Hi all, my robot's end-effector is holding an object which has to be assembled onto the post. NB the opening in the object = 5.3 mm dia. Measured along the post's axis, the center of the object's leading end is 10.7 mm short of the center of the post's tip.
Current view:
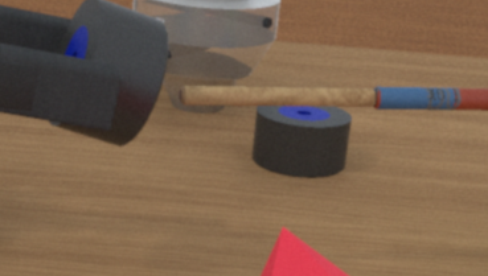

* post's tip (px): [180, 95]
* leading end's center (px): [140, 84]
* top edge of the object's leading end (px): [158, 20]
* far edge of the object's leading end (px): [119, 81]
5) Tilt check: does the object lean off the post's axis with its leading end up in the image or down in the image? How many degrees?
17° down
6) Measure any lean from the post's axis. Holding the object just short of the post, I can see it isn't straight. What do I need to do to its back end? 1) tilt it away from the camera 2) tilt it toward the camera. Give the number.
1
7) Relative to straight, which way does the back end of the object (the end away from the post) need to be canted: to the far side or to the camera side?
Far side
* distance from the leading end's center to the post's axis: 2.7 mm
